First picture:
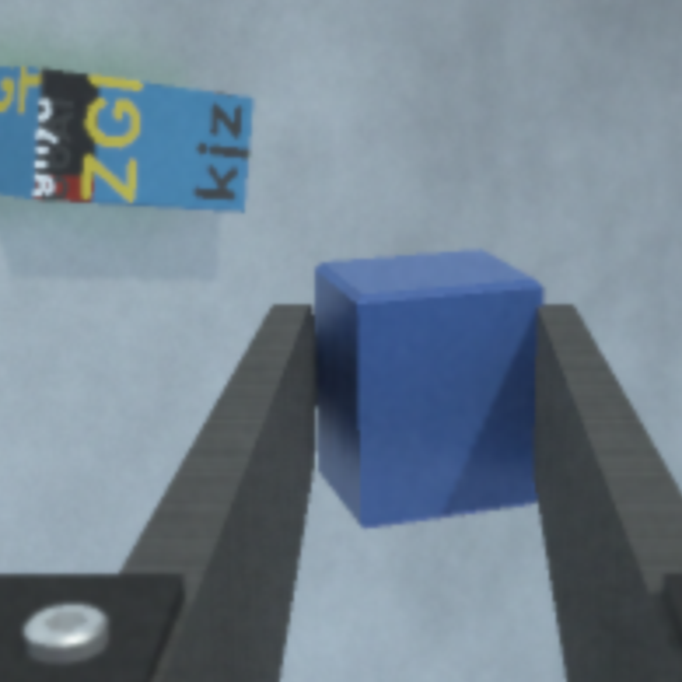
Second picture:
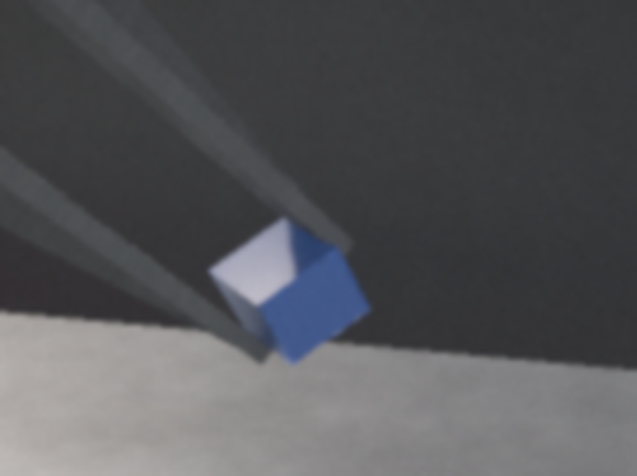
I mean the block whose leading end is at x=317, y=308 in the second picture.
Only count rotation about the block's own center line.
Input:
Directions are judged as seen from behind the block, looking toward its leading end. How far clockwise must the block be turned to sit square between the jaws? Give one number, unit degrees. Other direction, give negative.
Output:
19.6
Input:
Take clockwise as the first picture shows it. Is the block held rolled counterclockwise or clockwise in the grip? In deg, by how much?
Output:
19.6° counterclockwise
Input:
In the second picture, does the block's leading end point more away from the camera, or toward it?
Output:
toward
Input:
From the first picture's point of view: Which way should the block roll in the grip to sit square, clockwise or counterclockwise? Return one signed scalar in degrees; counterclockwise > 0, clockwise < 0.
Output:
-19.6
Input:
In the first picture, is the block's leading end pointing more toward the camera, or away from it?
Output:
away
